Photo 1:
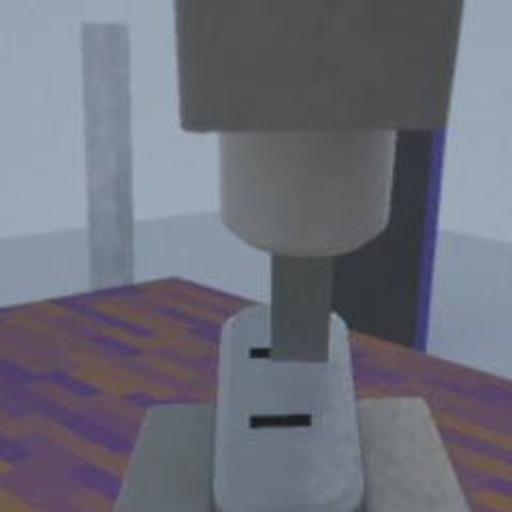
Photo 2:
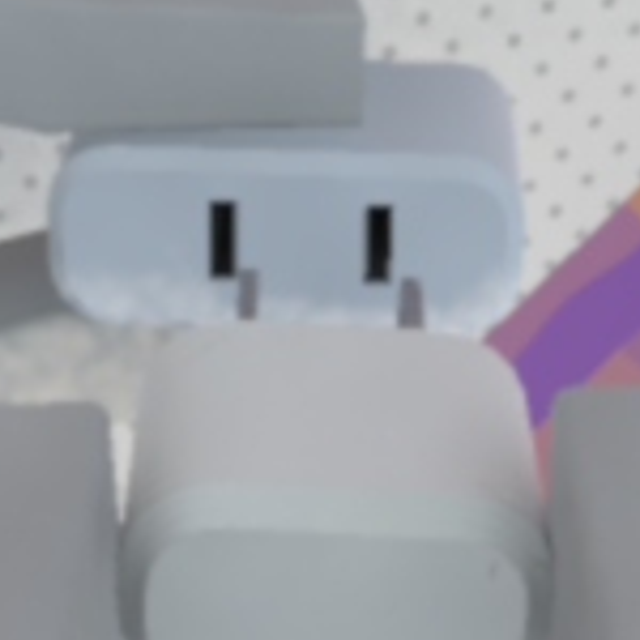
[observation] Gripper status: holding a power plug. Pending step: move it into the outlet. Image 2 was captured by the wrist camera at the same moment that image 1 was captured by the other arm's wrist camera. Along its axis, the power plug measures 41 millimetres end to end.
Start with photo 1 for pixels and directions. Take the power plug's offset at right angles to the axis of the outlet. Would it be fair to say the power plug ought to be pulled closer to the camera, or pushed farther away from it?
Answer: pulled
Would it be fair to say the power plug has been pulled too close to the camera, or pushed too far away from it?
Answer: pushed
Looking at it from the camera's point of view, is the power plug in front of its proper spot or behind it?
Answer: behind
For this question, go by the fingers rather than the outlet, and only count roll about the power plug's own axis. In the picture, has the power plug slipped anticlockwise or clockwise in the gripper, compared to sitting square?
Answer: clockwise
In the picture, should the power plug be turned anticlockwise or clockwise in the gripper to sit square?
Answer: anticlockwise
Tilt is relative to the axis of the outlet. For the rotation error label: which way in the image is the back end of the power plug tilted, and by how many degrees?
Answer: Right, 2°
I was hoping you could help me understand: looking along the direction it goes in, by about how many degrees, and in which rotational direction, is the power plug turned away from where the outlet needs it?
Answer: 3° clockwise
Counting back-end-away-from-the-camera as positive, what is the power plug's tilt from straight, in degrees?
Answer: 3 degrees
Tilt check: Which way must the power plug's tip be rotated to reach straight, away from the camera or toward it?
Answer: The tip must be rotated 3° away from the camera.
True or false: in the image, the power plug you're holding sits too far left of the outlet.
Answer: False
